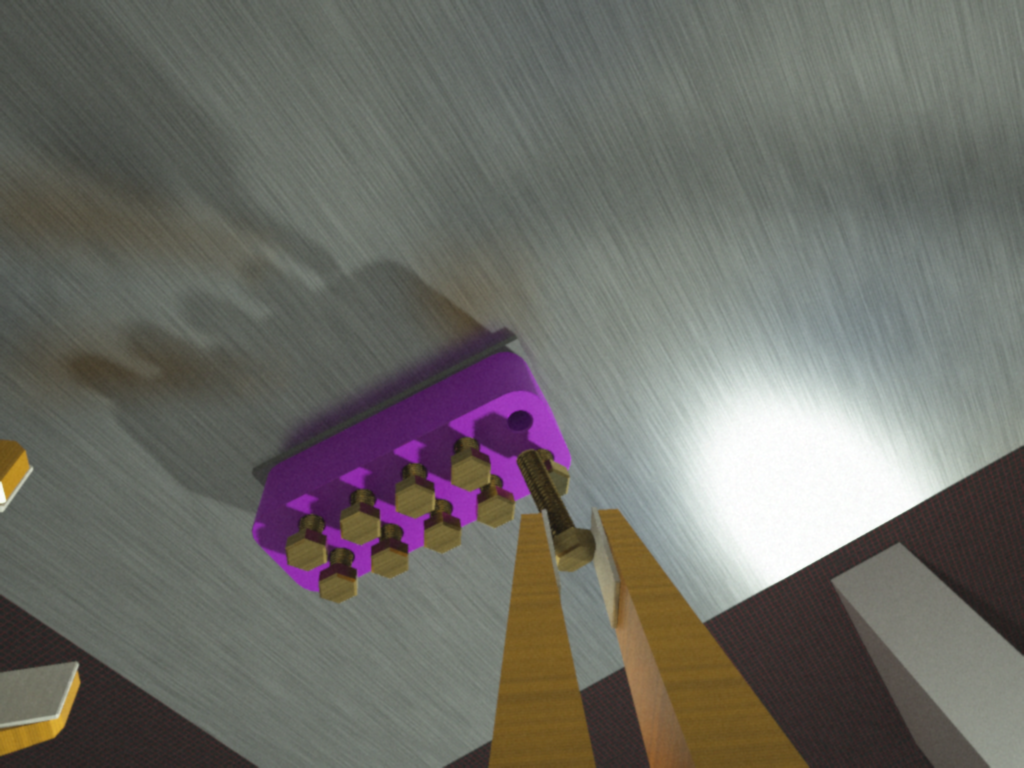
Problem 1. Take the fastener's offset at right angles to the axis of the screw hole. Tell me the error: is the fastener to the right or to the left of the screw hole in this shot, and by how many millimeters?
To the left, 1 millimeter

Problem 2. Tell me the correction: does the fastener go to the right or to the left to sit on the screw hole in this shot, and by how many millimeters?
To the right, 1 millimeter

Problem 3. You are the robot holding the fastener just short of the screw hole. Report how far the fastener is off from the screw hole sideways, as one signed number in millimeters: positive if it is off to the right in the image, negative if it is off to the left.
-1 mm

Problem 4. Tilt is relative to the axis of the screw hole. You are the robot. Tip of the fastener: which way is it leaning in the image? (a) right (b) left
b

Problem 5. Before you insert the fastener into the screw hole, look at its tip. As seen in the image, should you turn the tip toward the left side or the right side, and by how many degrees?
The right side, 6.4 degrees

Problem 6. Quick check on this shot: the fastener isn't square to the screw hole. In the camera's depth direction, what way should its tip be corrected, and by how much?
Away from the camera, 15.8°

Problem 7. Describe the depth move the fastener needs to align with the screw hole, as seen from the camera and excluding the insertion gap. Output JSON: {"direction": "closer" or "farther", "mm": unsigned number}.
{"direction": "closer", "mm": 4}

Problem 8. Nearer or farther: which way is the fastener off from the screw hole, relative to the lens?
Farther
